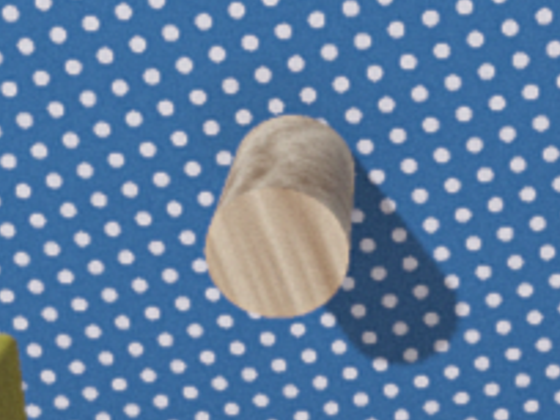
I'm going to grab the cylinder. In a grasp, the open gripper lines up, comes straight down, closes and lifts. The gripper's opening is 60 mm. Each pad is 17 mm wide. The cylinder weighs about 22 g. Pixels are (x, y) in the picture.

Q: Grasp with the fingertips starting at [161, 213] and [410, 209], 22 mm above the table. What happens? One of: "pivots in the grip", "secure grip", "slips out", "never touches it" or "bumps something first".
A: secure grip
